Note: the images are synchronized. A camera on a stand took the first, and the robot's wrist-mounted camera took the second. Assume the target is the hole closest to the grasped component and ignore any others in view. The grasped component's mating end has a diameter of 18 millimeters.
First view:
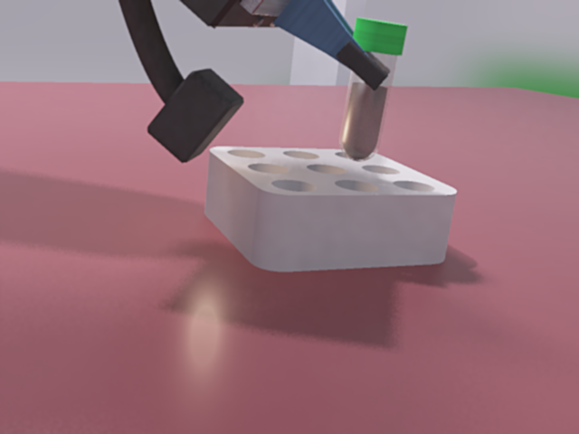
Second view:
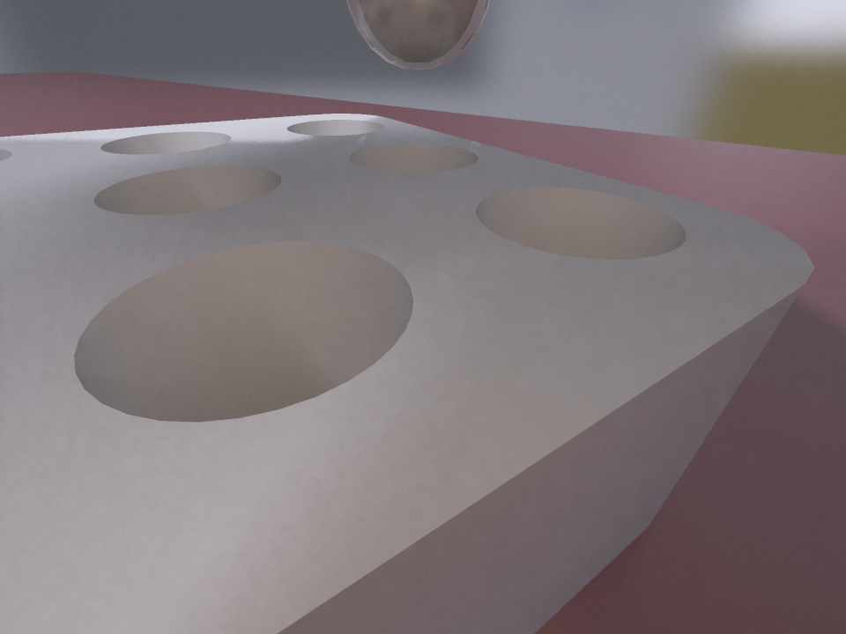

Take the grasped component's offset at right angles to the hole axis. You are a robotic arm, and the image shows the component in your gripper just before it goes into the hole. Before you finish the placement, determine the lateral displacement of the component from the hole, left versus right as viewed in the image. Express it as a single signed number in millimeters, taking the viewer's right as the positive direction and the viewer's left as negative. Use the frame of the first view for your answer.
-2 mm

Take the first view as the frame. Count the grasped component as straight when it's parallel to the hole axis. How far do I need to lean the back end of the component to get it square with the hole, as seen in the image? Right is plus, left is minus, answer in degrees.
-3°

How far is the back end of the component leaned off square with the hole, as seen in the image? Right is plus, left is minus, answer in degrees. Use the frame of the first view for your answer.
3°

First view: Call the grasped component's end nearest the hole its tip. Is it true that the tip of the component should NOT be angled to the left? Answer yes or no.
yes
